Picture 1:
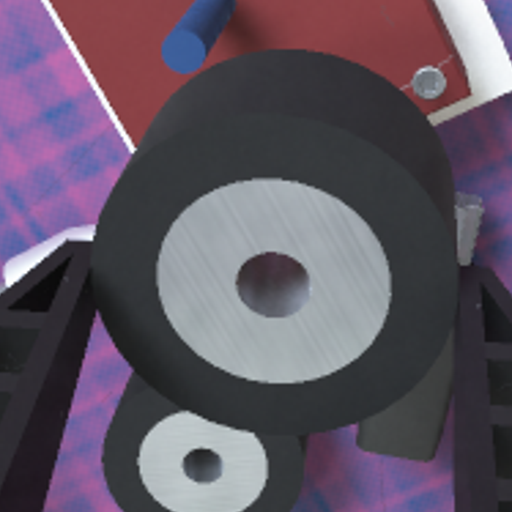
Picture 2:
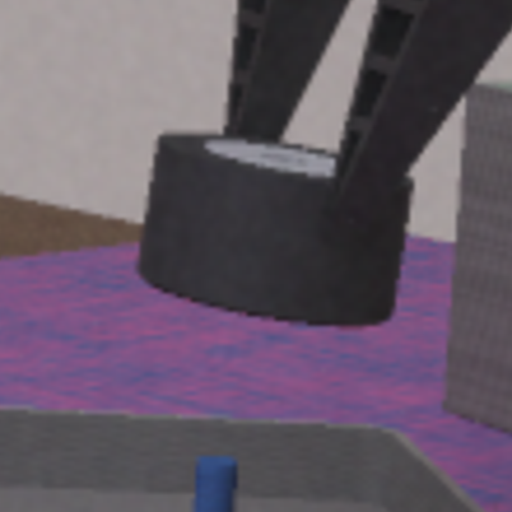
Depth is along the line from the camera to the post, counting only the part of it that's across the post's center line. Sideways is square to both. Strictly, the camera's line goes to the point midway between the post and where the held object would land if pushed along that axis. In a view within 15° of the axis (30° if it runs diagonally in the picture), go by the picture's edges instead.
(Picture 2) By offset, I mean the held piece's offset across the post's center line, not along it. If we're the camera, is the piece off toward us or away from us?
away from us
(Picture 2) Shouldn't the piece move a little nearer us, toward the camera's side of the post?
Yes
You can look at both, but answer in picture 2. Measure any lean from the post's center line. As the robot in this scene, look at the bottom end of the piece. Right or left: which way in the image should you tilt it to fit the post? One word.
right
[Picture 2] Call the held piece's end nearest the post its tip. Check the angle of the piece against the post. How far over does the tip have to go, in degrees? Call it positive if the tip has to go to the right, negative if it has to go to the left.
+5°
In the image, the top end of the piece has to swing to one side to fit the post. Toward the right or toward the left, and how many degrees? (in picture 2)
Toward the left, 5°
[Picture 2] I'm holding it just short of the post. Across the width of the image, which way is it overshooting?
To the right.
